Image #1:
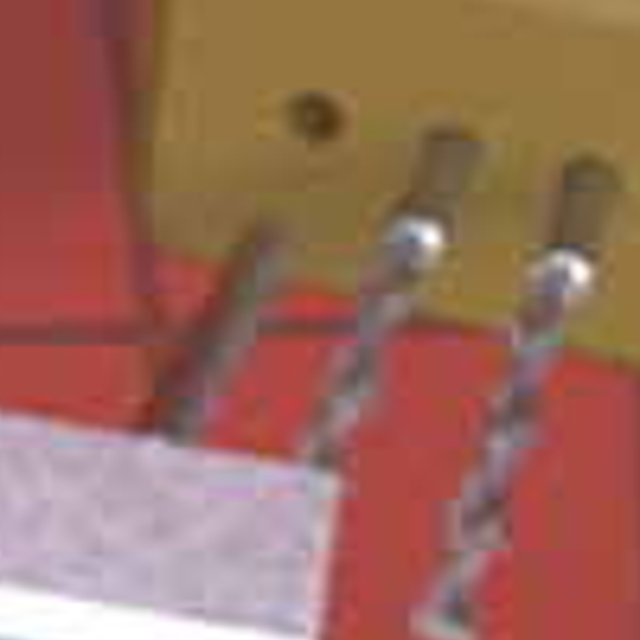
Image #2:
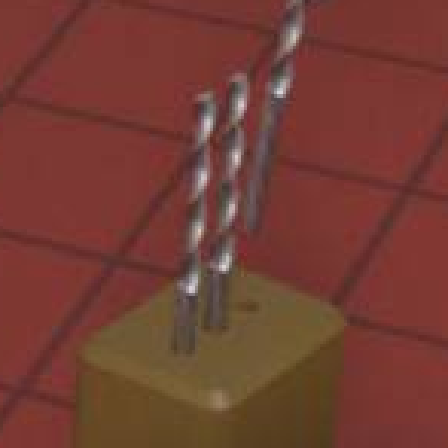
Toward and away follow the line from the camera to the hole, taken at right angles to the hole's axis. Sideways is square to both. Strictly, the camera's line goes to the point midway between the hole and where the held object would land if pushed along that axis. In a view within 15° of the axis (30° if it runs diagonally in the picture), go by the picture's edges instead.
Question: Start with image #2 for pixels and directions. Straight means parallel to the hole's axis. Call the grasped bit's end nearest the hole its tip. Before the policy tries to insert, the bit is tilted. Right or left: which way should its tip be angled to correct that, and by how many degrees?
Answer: Right, 5 degrees
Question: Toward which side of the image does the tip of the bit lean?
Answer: Left
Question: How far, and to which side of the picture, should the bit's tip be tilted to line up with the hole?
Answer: 5° to the right
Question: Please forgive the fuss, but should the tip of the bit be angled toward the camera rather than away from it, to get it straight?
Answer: Yes
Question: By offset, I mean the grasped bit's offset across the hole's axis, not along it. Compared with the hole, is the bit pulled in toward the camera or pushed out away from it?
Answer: Pulled in
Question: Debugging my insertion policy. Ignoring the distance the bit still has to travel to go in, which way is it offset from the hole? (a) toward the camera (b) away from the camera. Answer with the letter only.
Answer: a
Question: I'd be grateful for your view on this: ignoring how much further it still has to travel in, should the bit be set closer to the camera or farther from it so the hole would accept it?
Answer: farther
